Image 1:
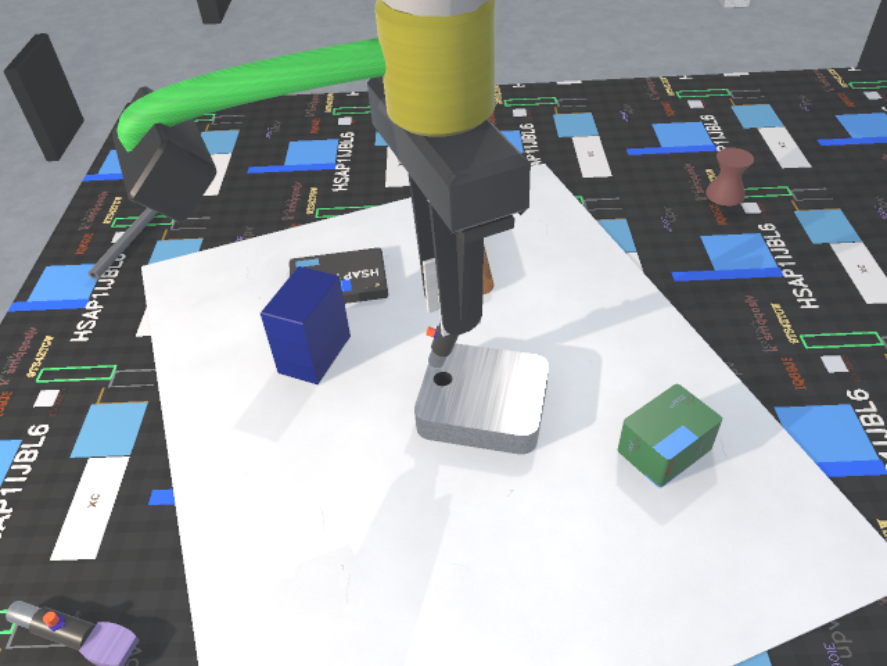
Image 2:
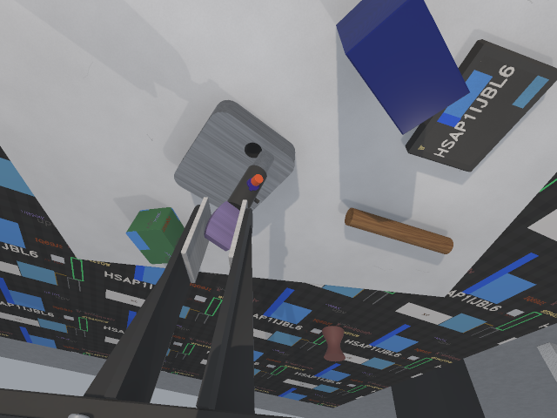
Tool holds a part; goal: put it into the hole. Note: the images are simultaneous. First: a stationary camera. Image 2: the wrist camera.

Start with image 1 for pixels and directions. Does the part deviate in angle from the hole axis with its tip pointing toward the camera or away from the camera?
Away
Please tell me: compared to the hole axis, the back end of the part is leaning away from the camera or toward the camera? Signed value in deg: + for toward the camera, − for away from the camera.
12.2
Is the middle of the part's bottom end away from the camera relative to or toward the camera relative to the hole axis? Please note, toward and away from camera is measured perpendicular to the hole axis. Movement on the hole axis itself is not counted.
Away
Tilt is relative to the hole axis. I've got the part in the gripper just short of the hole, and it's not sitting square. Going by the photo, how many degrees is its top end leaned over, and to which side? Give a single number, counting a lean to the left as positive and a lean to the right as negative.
-14.2°
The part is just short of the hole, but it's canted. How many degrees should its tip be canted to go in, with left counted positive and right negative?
-14.2°
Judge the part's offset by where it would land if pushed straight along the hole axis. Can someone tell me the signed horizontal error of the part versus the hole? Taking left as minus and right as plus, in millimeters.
-3 mm
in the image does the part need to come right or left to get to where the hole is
right
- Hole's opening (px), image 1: (442, 378)
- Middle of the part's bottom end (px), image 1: (436, 361)
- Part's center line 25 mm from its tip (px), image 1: (445, 337)
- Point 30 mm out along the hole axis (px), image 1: (440, 342)
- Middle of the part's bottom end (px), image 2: (266, 156)
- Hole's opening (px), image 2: (253, 150)
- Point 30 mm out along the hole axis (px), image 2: (245, 180)
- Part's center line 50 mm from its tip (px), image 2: (229, 220)
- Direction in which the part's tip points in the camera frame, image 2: [0.35, -0.74, 0.57]
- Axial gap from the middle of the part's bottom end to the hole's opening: 6 mm
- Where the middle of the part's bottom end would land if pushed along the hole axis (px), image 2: (268, 151)
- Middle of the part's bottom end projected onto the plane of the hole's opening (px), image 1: (436, 368)
